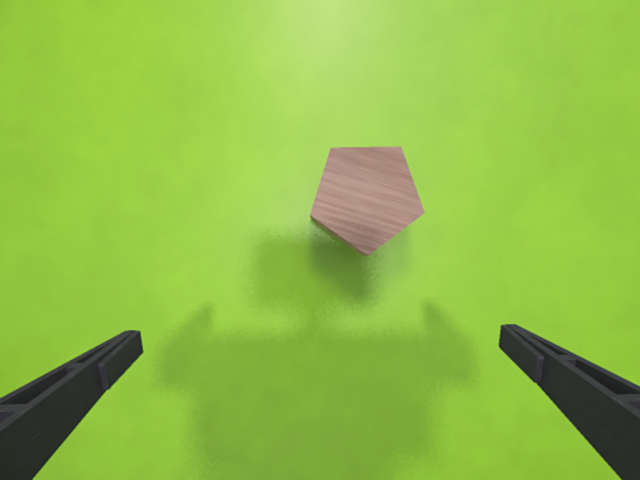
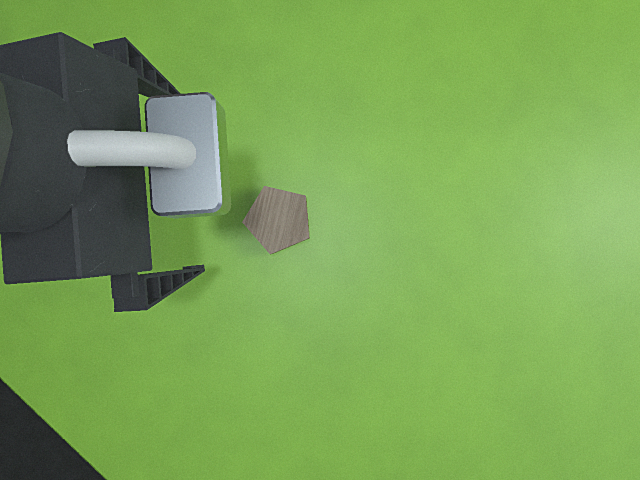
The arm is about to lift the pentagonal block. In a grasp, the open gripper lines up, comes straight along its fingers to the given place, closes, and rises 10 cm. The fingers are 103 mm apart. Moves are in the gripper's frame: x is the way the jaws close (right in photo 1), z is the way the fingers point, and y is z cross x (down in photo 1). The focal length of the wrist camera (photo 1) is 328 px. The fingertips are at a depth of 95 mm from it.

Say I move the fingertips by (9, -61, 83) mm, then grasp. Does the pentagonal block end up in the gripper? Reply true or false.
false

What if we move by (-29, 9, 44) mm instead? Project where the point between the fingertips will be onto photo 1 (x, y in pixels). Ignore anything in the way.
(251, 305)
